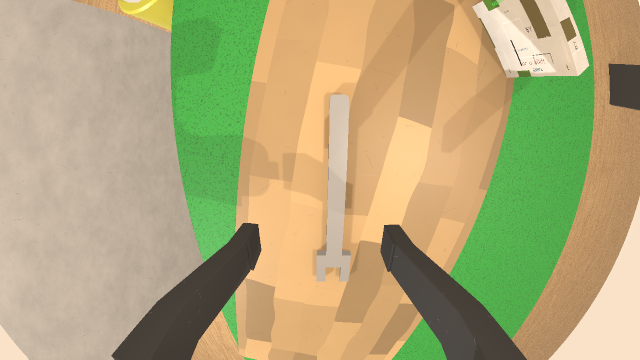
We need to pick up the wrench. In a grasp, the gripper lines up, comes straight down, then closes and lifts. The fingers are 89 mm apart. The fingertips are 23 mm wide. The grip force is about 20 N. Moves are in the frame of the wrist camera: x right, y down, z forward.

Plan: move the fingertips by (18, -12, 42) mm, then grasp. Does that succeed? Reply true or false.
false

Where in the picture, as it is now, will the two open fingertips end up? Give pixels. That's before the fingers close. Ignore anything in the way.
(290, 213) and (389, 213)

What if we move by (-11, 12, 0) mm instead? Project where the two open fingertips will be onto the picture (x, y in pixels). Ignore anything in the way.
(246, 252) and (366, 255)
